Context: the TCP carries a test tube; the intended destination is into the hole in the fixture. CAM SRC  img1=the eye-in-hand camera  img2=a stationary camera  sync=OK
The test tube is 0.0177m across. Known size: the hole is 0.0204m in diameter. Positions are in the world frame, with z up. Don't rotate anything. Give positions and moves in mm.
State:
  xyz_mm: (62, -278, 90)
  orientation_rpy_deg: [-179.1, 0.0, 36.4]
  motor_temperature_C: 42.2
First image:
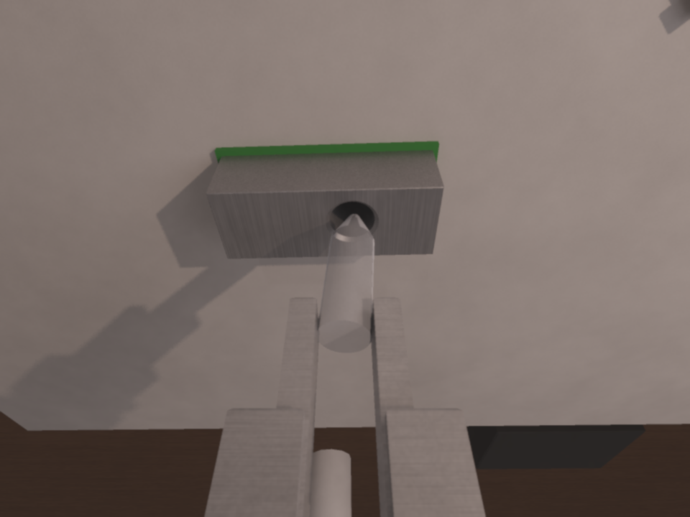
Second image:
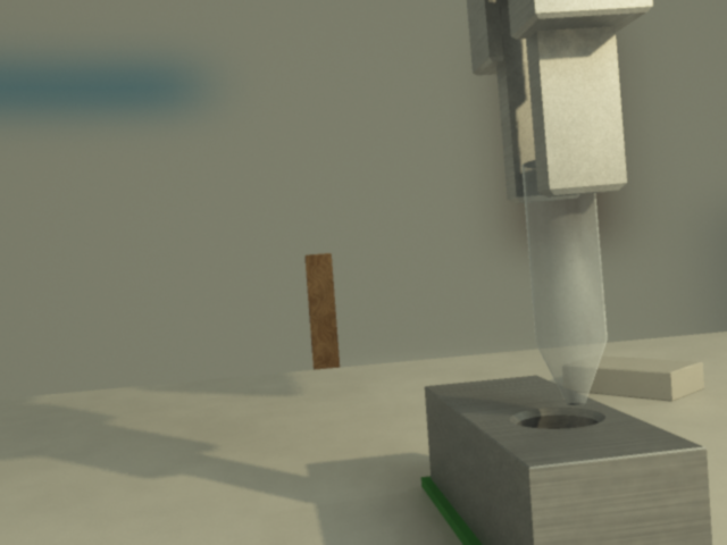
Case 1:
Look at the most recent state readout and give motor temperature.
42.2 C

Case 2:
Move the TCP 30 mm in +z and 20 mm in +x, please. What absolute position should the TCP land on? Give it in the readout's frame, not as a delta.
(82, -278, 120)
